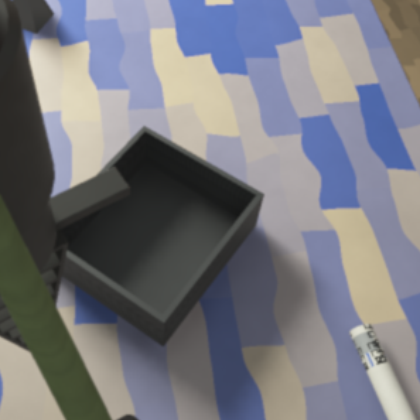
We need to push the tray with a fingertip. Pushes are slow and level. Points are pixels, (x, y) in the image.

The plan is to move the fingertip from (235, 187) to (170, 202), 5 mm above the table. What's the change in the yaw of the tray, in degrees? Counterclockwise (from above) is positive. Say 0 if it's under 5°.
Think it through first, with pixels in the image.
In the image, it goes mostly left.
The center of mass is at (153, 234). Projected to the push's height, it's at (153, 241).
The push's line passes above the center of mass.
Pushing left, above the center of mass, turns it counterclockwise.
Answer: 13
